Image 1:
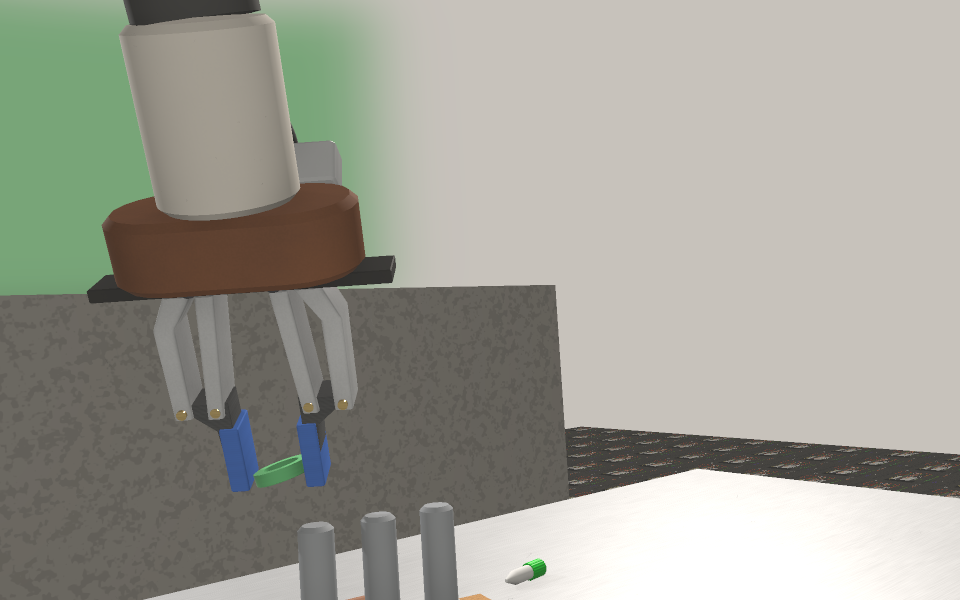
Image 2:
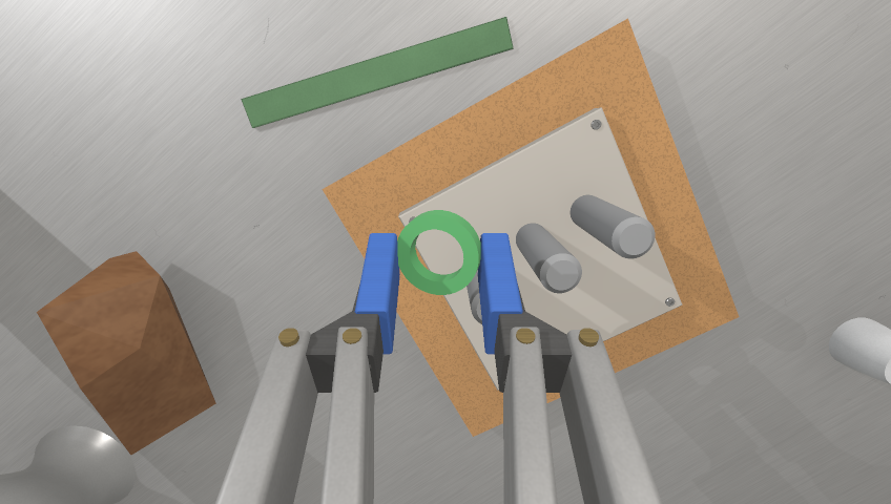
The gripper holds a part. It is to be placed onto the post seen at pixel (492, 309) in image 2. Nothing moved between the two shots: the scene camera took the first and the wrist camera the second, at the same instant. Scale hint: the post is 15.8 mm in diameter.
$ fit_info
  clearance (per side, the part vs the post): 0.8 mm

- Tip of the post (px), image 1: (315, 524)
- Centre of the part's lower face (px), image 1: (284, 476)
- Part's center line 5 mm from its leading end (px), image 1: (281, 466)
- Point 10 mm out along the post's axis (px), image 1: (314, 501)
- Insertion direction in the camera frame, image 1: [0.06, 1.00, -0.04]
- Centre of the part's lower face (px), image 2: (441, 249)
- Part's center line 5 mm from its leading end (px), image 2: (437, 255)
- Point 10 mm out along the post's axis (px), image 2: (495, 320)
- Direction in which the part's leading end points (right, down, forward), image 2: [0.25, -0.35, 0.90]
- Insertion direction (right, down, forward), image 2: [-0.01, -0.29, 0.96]
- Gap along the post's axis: 17.3 mm
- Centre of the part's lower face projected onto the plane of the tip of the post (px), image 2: (440, 236)
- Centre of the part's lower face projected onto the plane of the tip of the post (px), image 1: (286, 513)

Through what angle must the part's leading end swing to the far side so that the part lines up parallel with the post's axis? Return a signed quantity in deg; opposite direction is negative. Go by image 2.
+1

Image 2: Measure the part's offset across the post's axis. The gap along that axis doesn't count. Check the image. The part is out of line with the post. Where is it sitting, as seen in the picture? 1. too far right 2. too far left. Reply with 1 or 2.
2

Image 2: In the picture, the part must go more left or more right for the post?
More right

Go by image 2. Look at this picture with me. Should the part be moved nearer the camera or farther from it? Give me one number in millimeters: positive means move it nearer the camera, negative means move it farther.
-31.8 mm

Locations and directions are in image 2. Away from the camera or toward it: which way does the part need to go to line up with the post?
away

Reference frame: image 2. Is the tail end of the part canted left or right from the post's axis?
Left
